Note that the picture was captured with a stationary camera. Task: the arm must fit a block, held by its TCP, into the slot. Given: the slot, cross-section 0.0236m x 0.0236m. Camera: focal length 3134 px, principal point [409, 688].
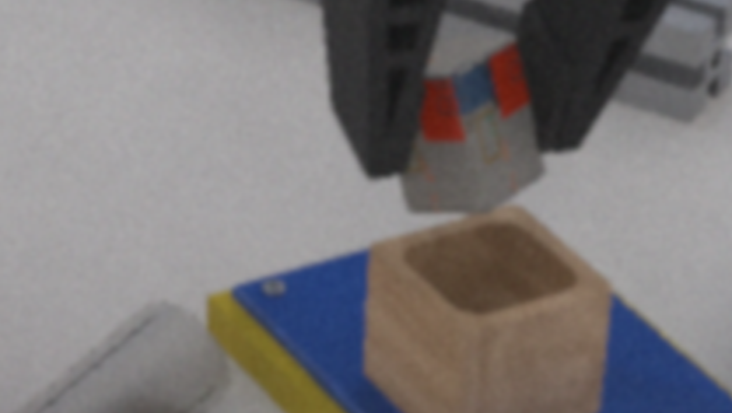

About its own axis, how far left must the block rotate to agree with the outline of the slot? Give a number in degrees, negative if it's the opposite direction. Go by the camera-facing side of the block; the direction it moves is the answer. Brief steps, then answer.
Across its lower end, its midline runs from [437, 193] to [518, 193]
Matched to the slot, that would run from [451, 185] to [503, 201]
So it's rolled about 22° right
So: +22
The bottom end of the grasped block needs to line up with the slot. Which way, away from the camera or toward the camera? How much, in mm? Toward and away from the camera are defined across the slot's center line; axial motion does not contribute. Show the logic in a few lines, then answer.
Lower end at [477, 193], slot at [490, 267]
Gap along the axis ≈ 10.3 mm
Pushed straight in, it lands at [473, 247]
Its miss has a component of 18.3 px away from the camera
Scale that way ≈ 3.24 px/mm
Offset = 18.3 / 3.24 = 5.6 mm
So: toward, 5.6 mm
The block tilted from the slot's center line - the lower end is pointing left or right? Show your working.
Lower end at [477, 193]
20 mm back along its center line: [447, 77]
If it were straight, that would be at [485, 84]
The difference has a component of 38.0 px left
At about 6.27 px/mm, that's 38.0 / 6.27 = 6.1 mm
Its top leans asin(6.1 / 20) = 18° that way, so its lower end points right
So: right
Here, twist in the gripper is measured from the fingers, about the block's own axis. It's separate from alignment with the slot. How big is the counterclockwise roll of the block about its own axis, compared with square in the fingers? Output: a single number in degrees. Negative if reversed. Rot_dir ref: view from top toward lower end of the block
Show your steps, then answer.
Across its lower end, its midline runs from [437, 193] to [518, 193]
Square in the fingers, that would run from [456, 183] to [499, 203]
So it's rolled about 28° counterclockwise
So: +28
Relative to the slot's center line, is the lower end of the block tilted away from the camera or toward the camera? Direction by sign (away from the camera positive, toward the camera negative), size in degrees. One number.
-12
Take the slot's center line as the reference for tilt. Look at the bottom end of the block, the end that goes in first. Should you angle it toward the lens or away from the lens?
away
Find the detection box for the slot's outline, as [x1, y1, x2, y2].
[391, 216, 590, 320]
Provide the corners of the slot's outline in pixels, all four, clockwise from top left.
[391, 250], [512, 216], [590, 284], [467, 320]
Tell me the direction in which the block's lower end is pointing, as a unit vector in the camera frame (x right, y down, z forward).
[0.25, 0.86, 0.44]
